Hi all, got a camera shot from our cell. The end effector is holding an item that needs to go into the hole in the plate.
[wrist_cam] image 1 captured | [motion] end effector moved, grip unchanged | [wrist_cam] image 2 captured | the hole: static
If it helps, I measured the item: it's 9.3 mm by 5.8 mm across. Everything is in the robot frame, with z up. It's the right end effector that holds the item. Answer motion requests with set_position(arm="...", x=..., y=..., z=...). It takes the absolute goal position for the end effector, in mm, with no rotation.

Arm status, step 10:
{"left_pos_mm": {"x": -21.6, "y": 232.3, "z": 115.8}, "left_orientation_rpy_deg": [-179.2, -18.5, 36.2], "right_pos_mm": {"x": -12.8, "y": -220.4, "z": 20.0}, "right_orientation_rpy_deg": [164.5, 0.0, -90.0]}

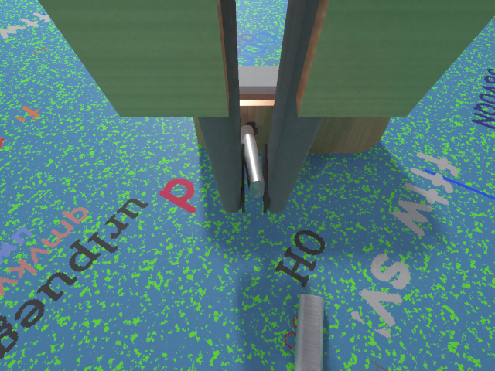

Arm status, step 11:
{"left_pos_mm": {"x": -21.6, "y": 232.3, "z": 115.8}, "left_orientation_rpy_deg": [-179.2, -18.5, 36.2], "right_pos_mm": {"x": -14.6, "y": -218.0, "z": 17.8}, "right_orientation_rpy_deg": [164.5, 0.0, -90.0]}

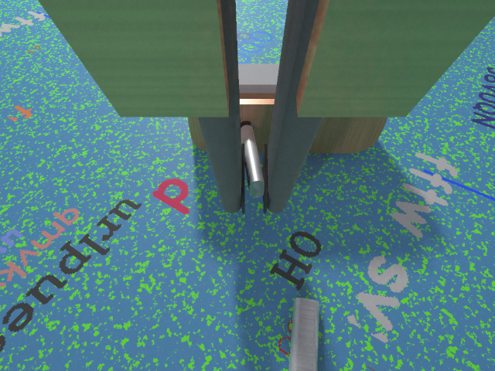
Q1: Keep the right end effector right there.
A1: set_position(arm="right", x=-14.6, y=-218.0, z=17.8)

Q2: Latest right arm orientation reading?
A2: [164.5, 0.0, -90.0]
